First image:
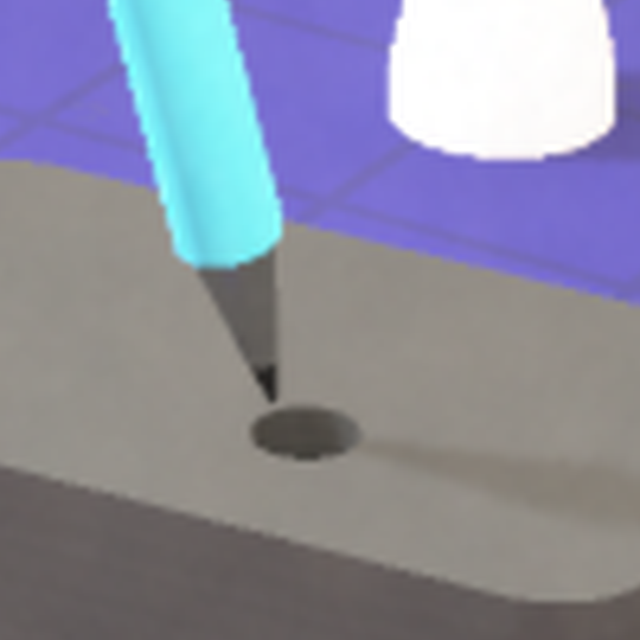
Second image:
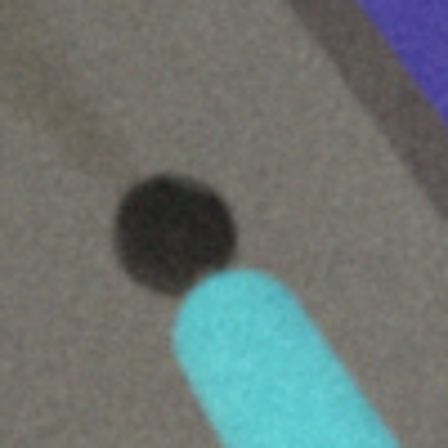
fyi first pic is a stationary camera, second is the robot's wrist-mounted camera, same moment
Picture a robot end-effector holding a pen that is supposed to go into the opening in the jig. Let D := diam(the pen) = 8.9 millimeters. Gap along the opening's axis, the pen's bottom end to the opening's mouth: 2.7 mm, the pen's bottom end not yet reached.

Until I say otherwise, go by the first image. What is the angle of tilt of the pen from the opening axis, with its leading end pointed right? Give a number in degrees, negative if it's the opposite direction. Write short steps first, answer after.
Leading end at [273, 399]
30 mm back along its center line: [191, 90]
If it were straight, that would be at [273, 63]
The difference has a component of 81.8 px left
At about 12.53 px/mm, that's 81.8 / 12.53 = 6.5 mm
Its tail end leans asin(6.5 / 30) = 13° that way, so its leading end points right
=> 13
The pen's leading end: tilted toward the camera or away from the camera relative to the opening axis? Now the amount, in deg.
Away, 7°
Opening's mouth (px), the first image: [305, 432]
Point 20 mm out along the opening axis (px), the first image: [306, 213]
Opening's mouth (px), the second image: [174, 235]
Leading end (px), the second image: [200, 270]
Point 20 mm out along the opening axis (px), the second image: [148, 314]
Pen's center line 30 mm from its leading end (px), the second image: [279, 398]
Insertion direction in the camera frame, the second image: [0.00, -0.39, 0.92]
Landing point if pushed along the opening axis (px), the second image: [203, 260]
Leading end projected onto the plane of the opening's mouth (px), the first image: [273, 428]
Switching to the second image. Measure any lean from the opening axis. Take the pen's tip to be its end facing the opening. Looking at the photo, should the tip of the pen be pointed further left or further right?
It should be pointed further right.
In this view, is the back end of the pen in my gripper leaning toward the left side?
No
